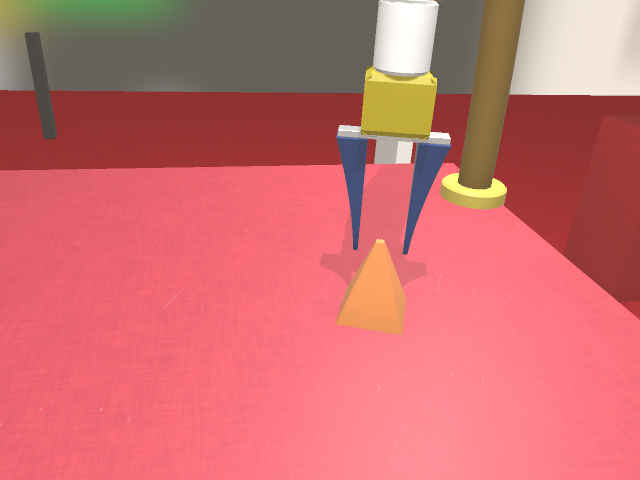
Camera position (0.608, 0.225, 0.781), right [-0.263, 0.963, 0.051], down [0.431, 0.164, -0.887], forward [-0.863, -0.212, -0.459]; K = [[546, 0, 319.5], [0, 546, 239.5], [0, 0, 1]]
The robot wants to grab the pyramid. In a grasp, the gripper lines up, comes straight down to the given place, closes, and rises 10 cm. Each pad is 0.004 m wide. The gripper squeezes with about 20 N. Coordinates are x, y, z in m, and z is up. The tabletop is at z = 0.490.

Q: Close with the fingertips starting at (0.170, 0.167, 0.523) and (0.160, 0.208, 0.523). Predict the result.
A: A finger hits the pyramid on the way in.
